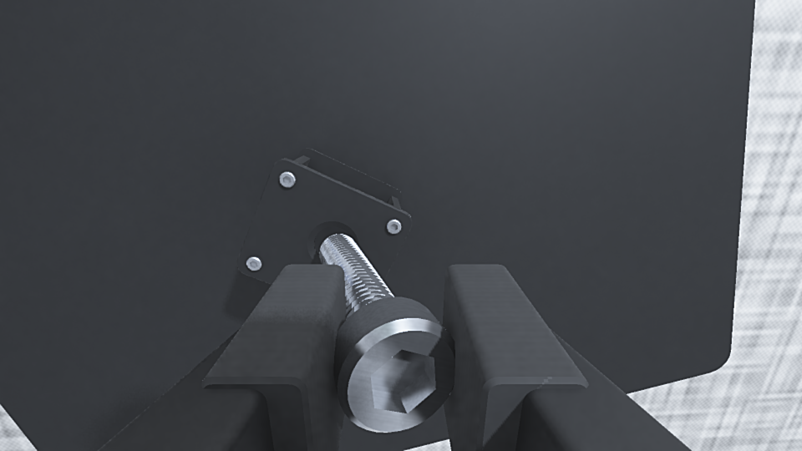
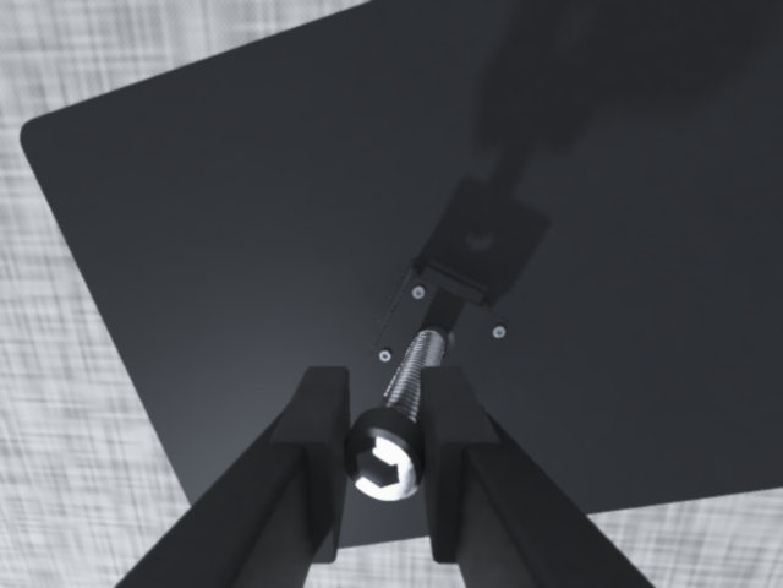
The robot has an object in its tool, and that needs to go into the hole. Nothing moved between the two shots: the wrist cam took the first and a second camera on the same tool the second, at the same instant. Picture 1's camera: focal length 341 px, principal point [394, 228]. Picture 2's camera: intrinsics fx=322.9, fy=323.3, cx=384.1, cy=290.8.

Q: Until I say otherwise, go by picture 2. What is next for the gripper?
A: Tilt the object's back end 14° right, pivoting on its leading end. Shift the object 1.8 mm right and 1.1 mm away from the camera. Then push it straight in.
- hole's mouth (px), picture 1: [333, 245]
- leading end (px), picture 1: [338, 251]
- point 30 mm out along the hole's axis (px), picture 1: [319, 290]
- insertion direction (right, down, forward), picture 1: [-0.06, -0.30, 0.95]
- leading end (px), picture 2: [429, 343]
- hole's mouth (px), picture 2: [433, 341]
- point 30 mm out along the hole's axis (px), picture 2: [441, 379]
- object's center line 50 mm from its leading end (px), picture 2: [393, 430]
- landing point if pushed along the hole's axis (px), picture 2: [428, 340]
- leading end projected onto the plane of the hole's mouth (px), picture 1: [339, 247]
